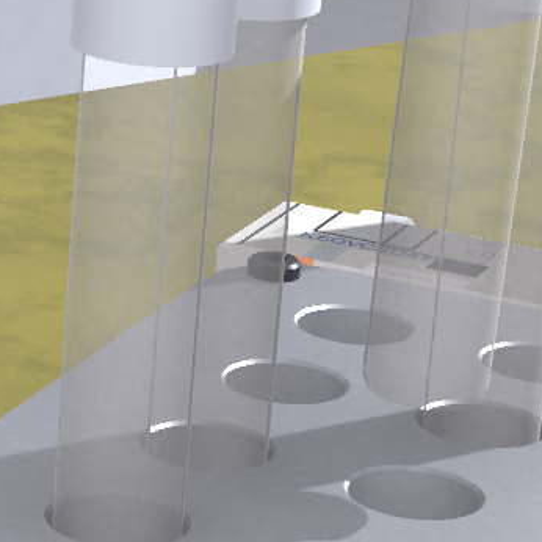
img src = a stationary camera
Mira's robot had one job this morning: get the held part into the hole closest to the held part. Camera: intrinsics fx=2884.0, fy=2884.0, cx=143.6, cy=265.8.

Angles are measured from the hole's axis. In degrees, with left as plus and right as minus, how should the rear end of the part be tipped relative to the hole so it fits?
+2°
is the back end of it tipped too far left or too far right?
right
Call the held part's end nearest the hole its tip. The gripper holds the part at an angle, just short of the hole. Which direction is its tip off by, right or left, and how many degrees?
Left, 2 degrees
